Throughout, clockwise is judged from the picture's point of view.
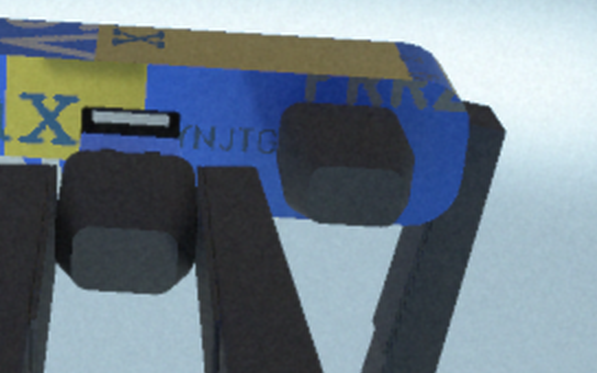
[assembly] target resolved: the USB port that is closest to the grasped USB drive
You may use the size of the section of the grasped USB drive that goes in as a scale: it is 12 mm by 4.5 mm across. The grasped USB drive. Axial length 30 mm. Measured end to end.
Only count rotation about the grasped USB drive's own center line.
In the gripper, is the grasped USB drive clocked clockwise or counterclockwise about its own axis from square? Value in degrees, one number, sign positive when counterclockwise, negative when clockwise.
-3
